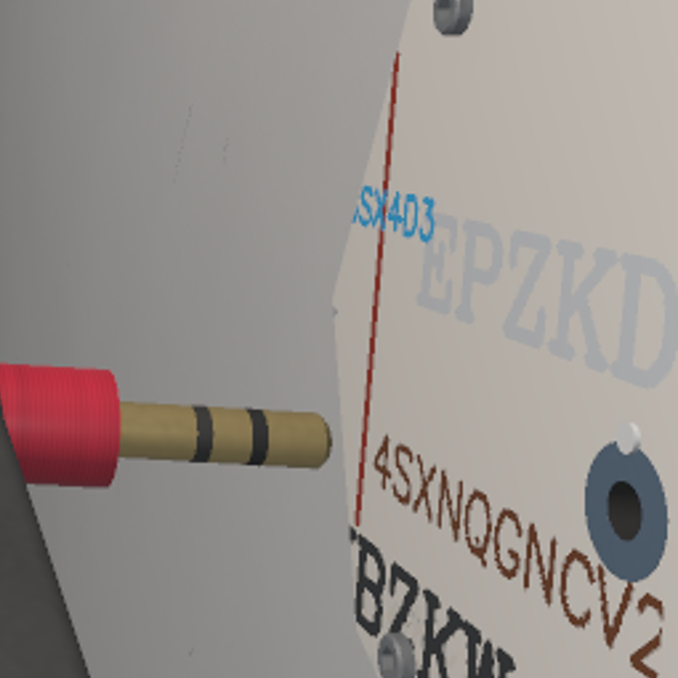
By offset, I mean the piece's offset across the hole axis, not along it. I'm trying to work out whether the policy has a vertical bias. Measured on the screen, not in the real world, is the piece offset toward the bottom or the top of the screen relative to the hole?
Top
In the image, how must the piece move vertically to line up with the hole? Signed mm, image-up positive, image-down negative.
-3.2 mm
